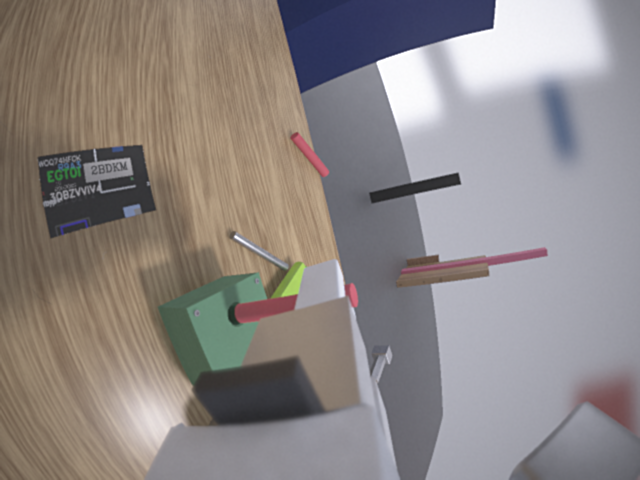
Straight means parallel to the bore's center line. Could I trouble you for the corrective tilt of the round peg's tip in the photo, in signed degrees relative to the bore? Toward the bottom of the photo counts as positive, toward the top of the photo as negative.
-7°

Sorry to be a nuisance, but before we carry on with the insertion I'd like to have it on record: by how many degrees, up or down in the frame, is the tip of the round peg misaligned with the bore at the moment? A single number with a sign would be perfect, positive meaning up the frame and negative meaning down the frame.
-7°

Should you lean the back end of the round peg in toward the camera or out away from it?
toward
